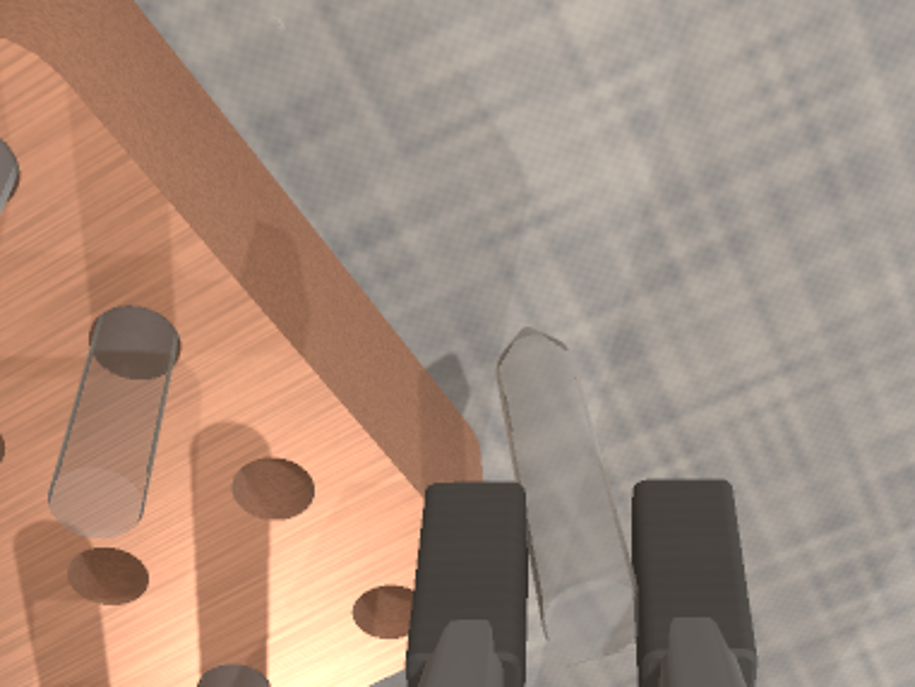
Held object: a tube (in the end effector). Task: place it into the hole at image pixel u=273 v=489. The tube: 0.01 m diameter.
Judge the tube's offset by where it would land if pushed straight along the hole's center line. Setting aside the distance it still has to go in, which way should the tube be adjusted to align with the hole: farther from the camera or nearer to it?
Farther

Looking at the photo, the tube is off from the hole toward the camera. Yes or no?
Yes

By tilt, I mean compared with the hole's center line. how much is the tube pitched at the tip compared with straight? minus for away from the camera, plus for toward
-4°

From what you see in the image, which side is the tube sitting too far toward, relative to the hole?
The right

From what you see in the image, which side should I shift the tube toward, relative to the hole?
The left

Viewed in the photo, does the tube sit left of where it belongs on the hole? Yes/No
No

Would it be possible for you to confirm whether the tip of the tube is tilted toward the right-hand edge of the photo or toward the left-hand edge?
It is tilted toward the left-hand edge.

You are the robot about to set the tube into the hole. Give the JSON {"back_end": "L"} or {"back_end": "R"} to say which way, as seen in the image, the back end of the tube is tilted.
{"back_end": "R"}
